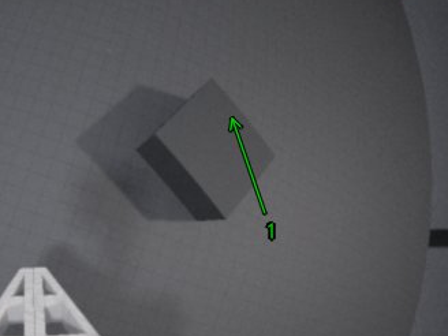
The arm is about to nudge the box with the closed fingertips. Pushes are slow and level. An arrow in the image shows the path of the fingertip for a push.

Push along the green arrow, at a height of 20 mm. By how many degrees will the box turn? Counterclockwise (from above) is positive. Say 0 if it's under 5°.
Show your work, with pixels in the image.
The push goes from (264, 213) to (232, 118).
In the image, it goes mostly up.
The center of mass is at (206, 152).
The push's line passes right of the center of mass.
Pushing up, right of the center of mass, turns it counterclockwise.
Answer: 42
